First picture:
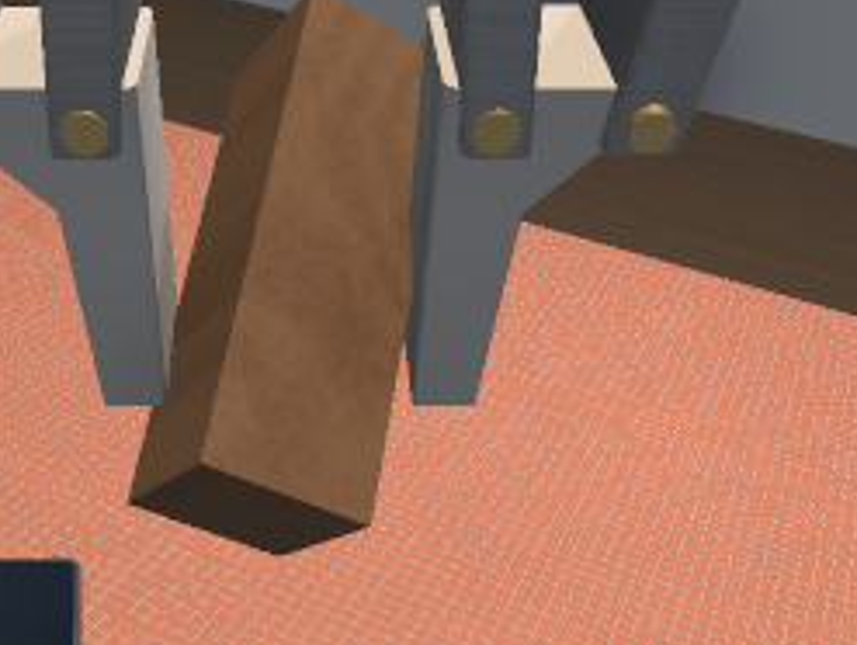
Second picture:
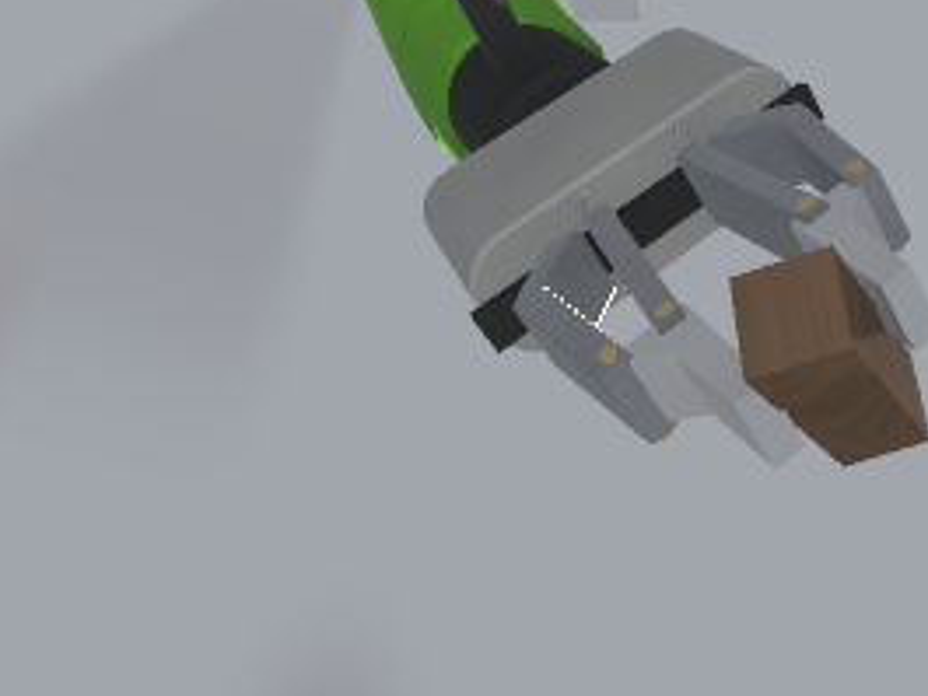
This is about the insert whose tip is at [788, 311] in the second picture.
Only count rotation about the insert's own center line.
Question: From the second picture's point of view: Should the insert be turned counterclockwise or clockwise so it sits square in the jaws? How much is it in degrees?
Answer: Counterclockwise, 29°
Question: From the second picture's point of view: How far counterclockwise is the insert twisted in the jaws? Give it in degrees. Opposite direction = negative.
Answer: -29
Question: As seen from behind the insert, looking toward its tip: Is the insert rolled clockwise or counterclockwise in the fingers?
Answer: Counterclockwise
